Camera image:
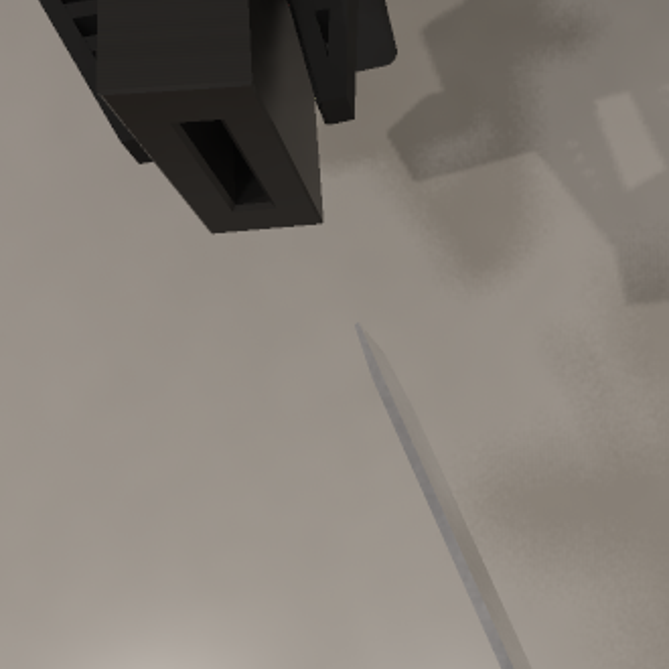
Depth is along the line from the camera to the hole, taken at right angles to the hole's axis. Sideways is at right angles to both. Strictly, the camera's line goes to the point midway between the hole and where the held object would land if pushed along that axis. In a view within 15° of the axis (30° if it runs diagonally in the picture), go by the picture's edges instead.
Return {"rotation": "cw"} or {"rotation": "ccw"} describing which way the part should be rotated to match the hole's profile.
{"rotation": "cw"}
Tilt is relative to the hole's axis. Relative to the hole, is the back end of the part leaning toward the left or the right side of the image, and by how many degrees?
Toward the right side, 16.3 degrees
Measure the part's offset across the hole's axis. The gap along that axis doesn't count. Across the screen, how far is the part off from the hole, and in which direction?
15.4 mm to the right
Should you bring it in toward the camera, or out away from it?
Out away from it
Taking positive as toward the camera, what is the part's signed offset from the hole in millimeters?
+9.6 mm
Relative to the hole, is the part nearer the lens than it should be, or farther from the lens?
Nearer
